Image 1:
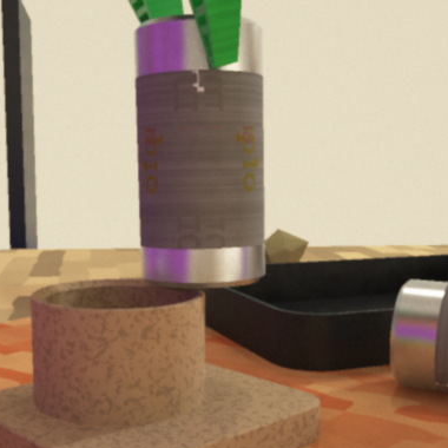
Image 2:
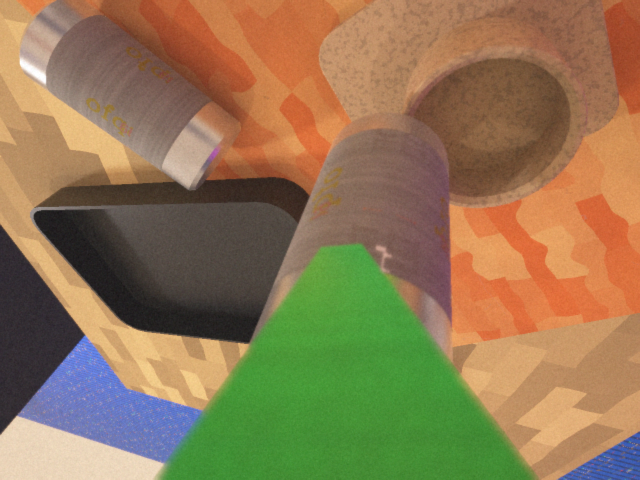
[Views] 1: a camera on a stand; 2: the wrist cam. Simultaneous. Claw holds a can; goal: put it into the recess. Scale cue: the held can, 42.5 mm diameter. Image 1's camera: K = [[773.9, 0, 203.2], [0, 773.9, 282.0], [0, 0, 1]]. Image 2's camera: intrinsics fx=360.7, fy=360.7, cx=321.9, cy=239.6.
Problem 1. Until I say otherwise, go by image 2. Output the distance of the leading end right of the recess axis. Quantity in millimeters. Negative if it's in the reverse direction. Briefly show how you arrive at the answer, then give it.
Leading end at [386, 166], recess at [484, 139]
Gap along the axis ≈ 1.1 mm
Pushed straight in, it lands at [386, 164]
Its miss has a component of 95.9 px left
Scale that way ≈ 3.03 px/mm
Offset = 95.9 / 3.03 = 31.7 mm
Final answer: -31.7

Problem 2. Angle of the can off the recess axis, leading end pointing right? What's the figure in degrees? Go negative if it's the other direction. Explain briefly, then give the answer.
Leading end at [386, 166]
30 mm back along its center line: [375, 220]
If it were straight, that would be at [374, 216]
The difference has a component of 1.5 px right
At about 3.29 px/mm, that's 1.5 / 3.29 = 0.5 mm
Its back end leans asin(0.5 / 30) = 1° that way, so its leading end points left
Final answer: -1

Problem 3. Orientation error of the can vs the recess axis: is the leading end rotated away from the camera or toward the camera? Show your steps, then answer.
If it were straight, the can would be seen about 31° from end-on
It's seen about 33° from end-on
Its back end leans 33 - 31 = 2° away from the camera, so its leading end points toward the camera
Final answer: Toward

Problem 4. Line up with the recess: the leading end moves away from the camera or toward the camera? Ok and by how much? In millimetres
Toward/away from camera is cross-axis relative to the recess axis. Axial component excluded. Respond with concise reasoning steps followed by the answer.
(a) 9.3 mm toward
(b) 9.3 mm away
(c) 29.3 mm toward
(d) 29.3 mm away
Image 2: leading end at [386, 166], recess at [484, 139]
Image 1: leading end at [203, 280], recess at [118, 292]
Let g be the gap along the axis, d the offset away from image 2's camera, and s the offset to the right in image 2
s ≈ -31.6 mm
In image 2 it looks 1.2 mm out along the axis: 0.46 g + 0.86 d + 0.23 s = 1.2
In image 1 it looks 3.9 mm out along the axis: 0.98 g + 0.18 d - 0.04 s = 3.9
Solving: g = 1.0 mm, d = 9.3 mm
Final answer: a
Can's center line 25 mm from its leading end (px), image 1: [201, 207]
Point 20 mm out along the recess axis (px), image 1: [118, 230]
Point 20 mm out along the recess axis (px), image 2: [489, 171]
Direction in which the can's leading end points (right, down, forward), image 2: [0.23, -0.69, 0.69]
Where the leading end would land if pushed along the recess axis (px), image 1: [203, 283]

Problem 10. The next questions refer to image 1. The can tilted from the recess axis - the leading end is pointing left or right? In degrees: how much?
1° right
